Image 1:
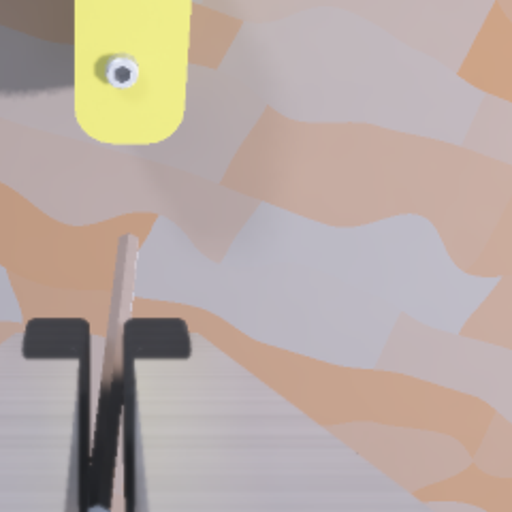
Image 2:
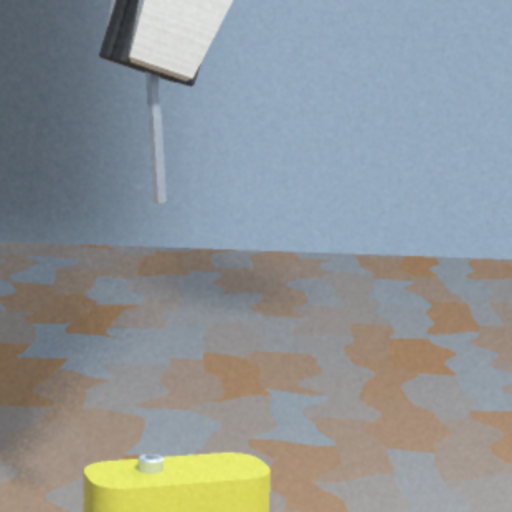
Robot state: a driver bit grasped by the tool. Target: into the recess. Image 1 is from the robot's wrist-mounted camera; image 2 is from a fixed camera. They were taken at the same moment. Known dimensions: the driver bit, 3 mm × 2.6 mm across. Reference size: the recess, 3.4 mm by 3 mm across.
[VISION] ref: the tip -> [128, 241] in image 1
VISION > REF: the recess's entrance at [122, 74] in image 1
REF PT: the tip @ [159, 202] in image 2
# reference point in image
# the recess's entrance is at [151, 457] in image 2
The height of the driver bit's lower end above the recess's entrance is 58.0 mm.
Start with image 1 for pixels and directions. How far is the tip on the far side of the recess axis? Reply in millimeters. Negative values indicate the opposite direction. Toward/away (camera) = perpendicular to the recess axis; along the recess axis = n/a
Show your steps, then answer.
Image 1: tip at [128, 241], recess at [122, 74]
Image 2: tip at [159, 202], recess at [151, 457]
Let g be the gap along the axis, d the offset away from image 1's camera, and s the offset to the right in image 1
s ≈ 0.3 mm
In image 1 it looks 22.1 mm out along the axis: 0.39 g + 0.92 d = 22.1
In image 2 it looks 55.3 mm out along the axis: 0.95 g - 0.1 d - 0.28 s = 55.3
Solving: g = 58.2 mm, d = -0.7 mm
Final answer: -0.7
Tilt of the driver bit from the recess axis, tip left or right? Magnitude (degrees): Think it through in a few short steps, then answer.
Tip at [128, 241]
30 mm back along its center line: [111, 387]
If it were straight, that would be at [132, 376]
The difference has a component of 21.2 px left
At about 8.68 px/mm, that's 21.2 / 8.68 = 2.4 mm
Its tail end leans asin(2.4 / 30) = 5° that way, so its tip points right
Final answer: 5° right
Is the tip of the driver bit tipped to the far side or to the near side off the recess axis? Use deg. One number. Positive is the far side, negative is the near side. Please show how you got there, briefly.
Tip at [128, 241]
30 mm back along its center line: [111, 387]
If it were straight, that would be at [132, 376]
The difference has a component of 12.0 px to the far side
At about 6.87 px/mm, that's 12.0 / 6.87 = 1.7 mm
Its tail end leans asin(1.7 / 30) = 3° that way, so its tip points to the near side
Final answer: -3
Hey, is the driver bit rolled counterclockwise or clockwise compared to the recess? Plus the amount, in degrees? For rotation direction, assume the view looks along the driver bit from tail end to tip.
Can't tell exactly from this view: probably between 5° clockwise and 25° counterclockwise. I'd look again from closer, or from another side.
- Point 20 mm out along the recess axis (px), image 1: [123, 123]
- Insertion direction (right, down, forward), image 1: [0.00, -0.57, 0.82]
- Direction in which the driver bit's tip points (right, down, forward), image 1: [0.08, -0.62, 0.78]
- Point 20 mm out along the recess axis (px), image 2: [153, 371]
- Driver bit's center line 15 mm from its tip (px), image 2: [155, 133]
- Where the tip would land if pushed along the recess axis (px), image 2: [153, 457]
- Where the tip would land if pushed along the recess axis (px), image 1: [123, 71]
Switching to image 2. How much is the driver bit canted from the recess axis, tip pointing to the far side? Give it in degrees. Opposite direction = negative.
-3
